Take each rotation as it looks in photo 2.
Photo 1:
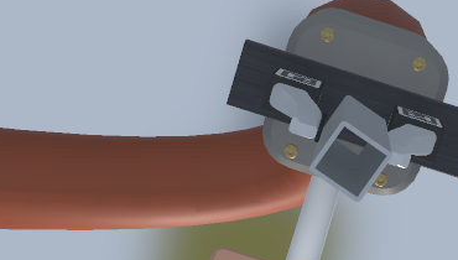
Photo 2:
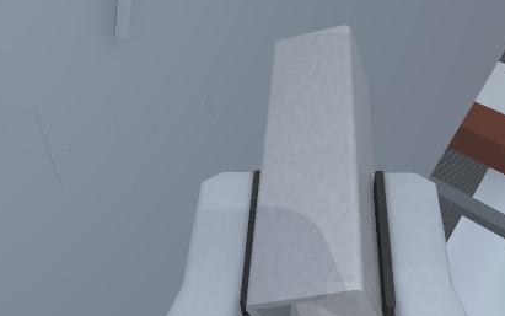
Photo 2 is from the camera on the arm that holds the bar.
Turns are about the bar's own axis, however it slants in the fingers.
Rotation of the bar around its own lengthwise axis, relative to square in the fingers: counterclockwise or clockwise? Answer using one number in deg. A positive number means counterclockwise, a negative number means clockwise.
17

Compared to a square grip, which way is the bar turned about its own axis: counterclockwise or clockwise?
counterclockwise
